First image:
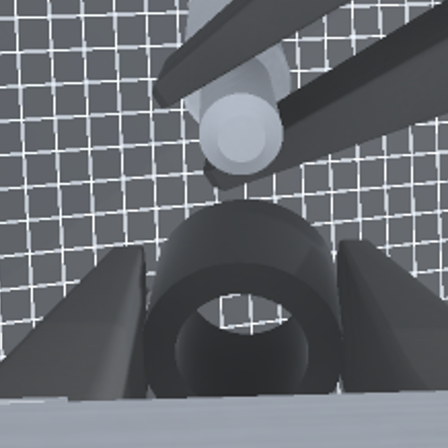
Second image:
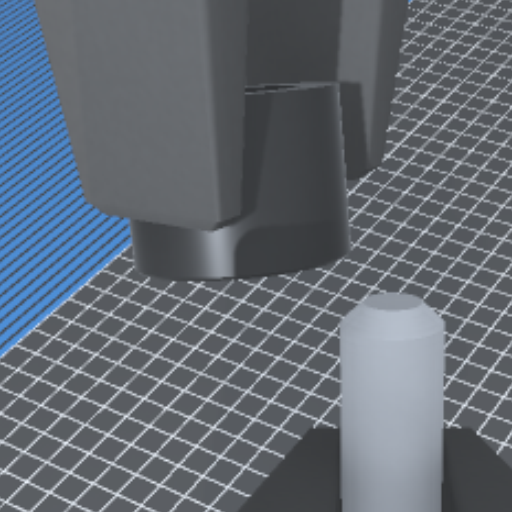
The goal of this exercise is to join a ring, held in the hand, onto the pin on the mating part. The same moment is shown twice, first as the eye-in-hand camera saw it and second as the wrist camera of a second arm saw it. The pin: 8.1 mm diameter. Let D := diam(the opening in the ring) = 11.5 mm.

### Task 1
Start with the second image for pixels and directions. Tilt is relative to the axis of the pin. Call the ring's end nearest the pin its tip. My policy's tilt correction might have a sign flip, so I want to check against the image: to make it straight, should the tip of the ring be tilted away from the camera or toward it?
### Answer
The tip should be tilted away from the camera.

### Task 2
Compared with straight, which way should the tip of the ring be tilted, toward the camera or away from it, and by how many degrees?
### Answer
Away from the camera, 6°

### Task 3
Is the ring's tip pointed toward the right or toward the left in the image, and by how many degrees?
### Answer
Toward the right, 4°

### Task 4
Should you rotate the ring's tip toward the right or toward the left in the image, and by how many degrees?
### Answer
Toward the left, 4°

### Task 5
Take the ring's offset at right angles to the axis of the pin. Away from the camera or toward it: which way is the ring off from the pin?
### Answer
away

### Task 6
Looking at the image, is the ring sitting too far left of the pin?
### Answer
Yes

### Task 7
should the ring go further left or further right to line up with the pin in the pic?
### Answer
further right
